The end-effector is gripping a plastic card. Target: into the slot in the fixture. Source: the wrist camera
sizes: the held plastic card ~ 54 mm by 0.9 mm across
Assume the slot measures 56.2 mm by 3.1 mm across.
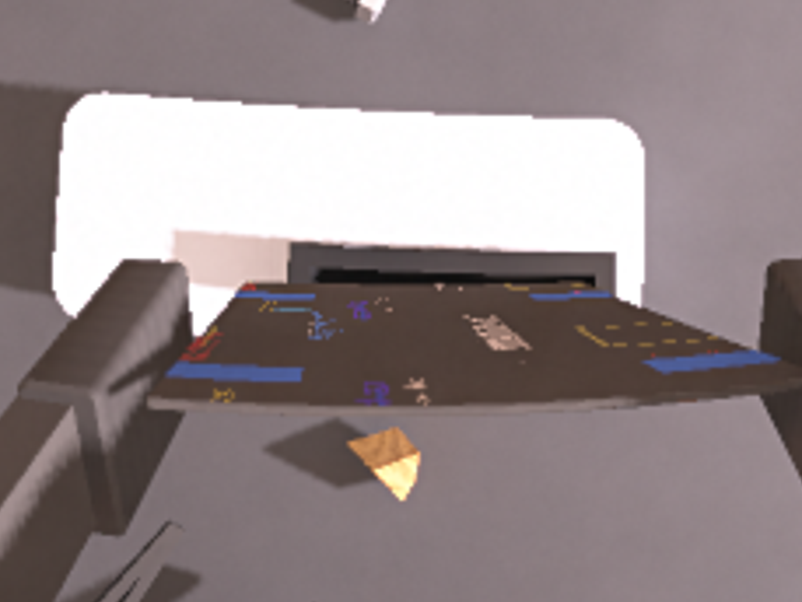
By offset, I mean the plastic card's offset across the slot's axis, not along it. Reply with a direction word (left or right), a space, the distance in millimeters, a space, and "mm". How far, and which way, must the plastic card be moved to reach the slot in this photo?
right 9 mm
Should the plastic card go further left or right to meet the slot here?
right
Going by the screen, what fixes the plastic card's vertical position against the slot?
Bring it lower
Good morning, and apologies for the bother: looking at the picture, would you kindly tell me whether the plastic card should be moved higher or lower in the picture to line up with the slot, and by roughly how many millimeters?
Lower, by 1 mm
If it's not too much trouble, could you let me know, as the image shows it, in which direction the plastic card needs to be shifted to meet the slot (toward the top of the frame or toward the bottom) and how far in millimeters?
Toward the bottom of the frame, 1 mm
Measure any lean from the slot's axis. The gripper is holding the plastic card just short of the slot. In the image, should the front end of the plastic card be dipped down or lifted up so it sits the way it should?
down
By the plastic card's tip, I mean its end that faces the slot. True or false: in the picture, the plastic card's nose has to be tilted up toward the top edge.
False
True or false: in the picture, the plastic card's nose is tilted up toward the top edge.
True
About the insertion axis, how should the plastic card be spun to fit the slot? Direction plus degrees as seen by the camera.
CW 2°
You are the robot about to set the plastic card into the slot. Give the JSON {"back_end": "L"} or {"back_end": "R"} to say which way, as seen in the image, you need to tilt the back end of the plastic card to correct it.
{"back_end": "L"}
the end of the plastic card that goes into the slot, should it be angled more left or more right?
right
